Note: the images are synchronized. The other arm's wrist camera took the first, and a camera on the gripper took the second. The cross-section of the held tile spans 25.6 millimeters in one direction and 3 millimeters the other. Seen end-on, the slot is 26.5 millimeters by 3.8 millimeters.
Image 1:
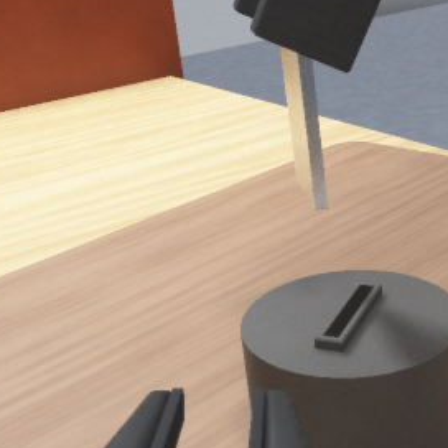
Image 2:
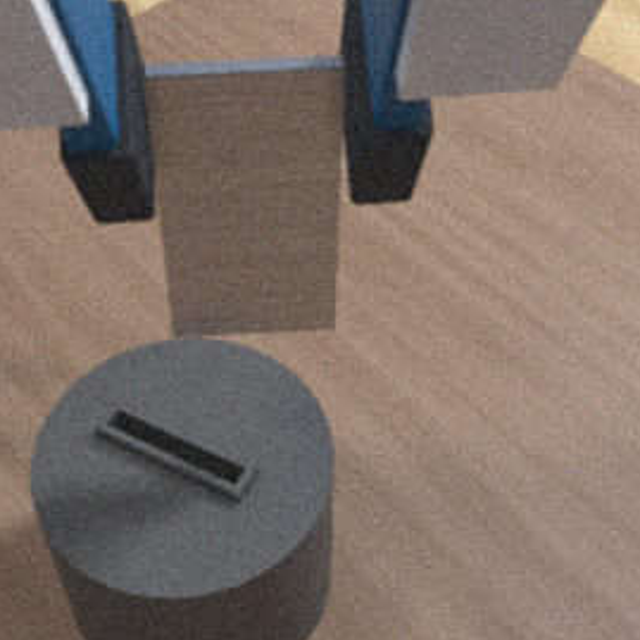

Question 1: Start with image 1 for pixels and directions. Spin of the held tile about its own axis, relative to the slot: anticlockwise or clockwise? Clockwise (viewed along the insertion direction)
anticlockwise
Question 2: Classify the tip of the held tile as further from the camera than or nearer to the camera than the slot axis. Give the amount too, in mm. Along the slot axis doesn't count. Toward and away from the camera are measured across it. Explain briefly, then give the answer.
Image 1: lower end at (311, 192), slot at (349, 309)
Image 2: lower end at (253, 327), slot at (174, 446)
Let g be the gap along the axis, d the offset away from image 1's camera, and s the offset to the right in image 1
s ≈ -7.2 mm
In image 1 it looks 28.5 mm out along the axis: 0.88 g + 0.47 d + 0.01 s = 28.5
In image 2 it looks 15.5 mm across the axis (right is positive): 0.95 d - 0.32 s = 15.5
Solving: g = 25.0 mm, d = 13.9 mm
=> 13.9 mm further
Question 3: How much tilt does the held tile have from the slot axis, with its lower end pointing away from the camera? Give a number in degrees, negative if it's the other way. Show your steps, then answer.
If it were straight, the held tile would be seen about 70° from end-on
It's seen about 71° from end-on
Its upper end leans 71 - 70 = 1° further from the camera, so its lower end points nearer to the camera
=> -1
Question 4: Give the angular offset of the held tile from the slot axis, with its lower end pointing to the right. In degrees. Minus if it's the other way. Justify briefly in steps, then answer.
Lower end at (311, 192)
30 mm back along its center line: (296, 64)
If it were straight, that would be at (301, 64)
The difference has a component of 5.0 px to the left
At about 4.5 px/mm, that's 5.0 / 4.5 = 1.1 mm
Its upper end leans asin(1.1 / 30) = 2° that way, so its lower end points to the right
=> 2
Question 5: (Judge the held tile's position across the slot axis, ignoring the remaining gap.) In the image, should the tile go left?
No
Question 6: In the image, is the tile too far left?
Yes
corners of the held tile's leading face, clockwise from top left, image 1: (296, 178), (307, 176), (328, 208), (315, 210)
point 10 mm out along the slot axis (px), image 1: (347, 271)
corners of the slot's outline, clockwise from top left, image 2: (118, 408), (246, 468), (235, 485), (105, 424)
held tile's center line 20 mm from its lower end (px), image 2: (250, 235)
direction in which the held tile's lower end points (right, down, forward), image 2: [0.02, 0.71, 0.70]
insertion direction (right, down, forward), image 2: [0.04, 0.69, 0.73]
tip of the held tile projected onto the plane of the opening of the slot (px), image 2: (259, 418)
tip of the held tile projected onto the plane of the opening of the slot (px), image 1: (318, 285)
